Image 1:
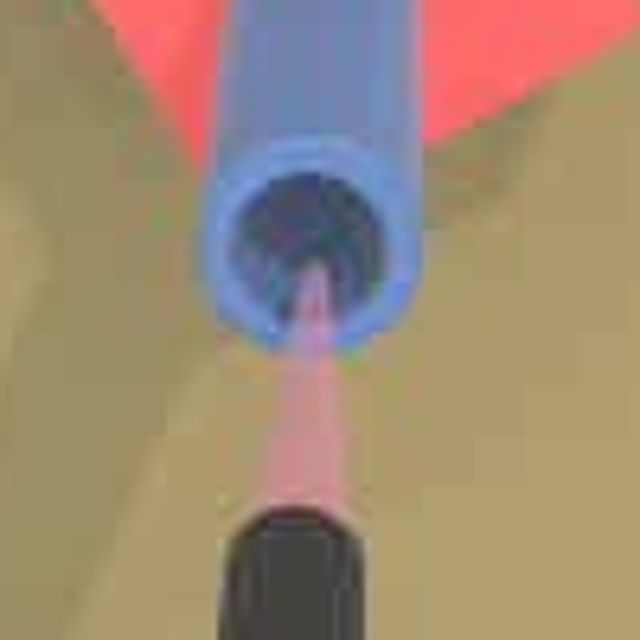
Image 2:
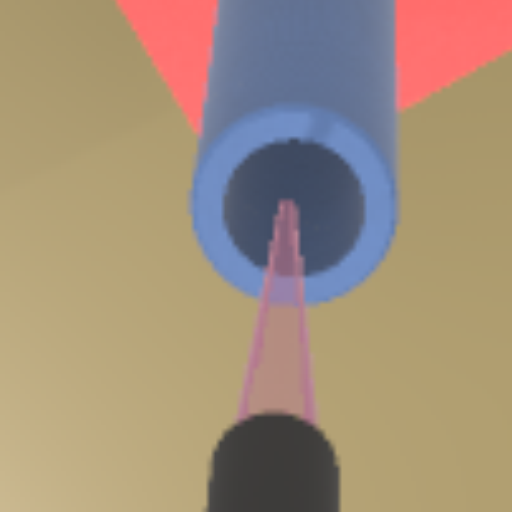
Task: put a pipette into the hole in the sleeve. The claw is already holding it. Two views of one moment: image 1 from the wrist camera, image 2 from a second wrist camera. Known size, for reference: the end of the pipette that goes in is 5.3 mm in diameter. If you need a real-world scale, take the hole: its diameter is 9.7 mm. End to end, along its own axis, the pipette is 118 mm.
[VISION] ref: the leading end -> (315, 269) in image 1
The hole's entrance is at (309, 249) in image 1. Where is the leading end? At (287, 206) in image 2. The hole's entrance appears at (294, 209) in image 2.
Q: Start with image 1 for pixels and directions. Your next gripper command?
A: It's lined up and straight, so slide it straight in.
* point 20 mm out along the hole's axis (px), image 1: (302, 371)
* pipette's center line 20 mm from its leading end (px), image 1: (307, 396)
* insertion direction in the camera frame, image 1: [0.01, -0.53, 0.85]
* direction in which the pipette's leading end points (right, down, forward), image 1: [0.01, -0.54, 0.84]
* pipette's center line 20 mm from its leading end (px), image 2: (281, 318)
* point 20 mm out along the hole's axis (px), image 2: (287, 322)
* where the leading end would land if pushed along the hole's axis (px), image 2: (287, 198)
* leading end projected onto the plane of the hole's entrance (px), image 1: (316, 260)
